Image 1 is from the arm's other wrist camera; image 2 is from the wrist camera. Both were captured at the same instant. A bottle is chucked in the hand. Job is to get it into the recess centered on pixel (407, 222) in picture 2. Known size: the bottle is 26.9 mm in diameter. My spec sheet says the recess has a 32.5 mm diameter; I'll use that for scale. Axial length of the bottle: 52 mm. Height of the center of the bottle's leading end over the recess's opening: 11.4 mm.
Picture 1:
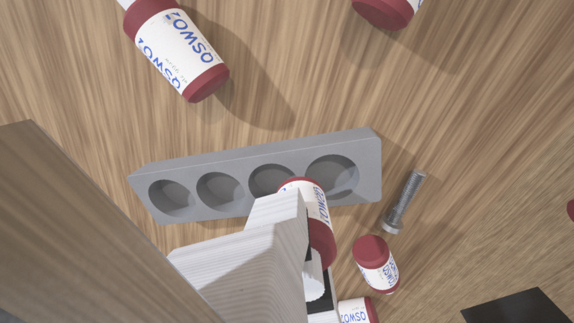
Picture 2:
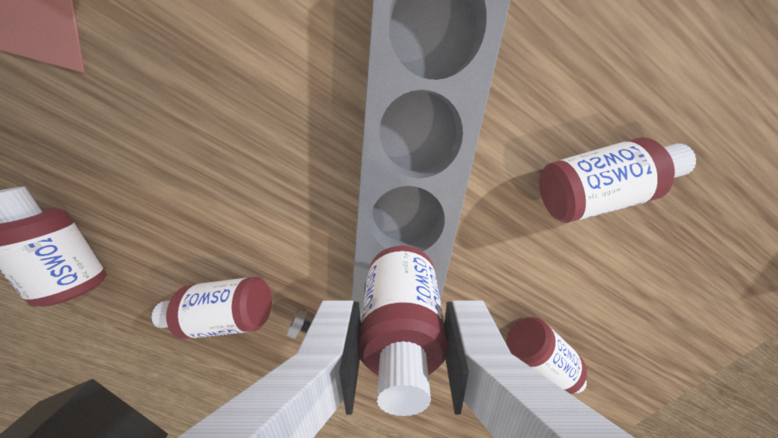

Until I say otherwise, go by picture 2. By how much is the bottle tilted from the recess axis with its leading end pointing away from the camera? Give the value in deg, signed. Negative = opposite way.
-4
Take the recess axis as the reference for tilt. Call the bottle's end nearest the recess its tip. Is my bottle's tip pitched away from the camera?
No.
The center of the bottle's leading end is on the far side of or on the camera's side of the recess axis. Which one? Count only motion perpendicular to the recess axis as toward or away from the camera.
Far side
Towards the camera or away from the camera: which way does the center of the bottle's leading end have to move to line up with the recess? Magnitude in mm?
16.7 mm towards
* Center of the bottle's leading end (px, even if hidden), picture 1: (300,195)
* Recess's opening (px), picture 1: (273,186)
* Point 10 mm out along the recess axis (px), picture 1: (271,196)
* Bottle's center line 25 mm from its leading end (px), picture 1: (301,228)
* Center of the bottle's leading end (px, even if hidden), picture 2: (401,270)
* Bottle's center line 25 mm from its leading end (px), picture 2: (402,316)
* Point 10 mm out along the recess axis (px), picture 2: (408,232)
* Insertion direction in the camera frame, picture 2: [-0.01, -0.40, 0.92]
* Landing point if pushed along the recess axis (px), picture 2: (401,255)
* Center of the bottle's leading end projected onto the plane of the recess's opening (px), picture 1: (300,183)
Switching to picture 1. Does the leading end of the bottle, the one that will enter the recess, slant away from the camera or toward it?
away
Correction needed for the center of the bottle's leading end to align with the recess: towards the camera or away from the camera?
Away
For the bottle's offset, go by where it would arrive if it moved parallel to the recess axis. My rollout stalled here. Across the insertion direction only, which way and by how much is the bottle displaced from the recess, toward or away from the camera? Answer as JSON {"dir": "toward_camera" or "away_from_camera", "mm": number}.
{"dir": "toward_camera", "mm": 5.5}
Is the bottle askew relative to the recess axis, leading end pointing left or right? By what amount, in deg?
4° left
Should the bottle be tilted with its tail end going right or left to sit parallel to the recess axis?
Left
